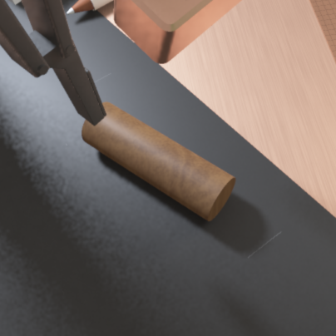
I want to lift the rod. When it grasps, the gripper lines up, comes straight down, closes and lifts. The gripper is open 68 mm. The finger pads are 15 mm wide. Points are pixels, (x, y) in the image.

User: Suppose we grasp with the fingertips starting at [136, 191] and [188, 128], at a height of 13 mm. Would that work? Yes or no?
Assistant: Yes
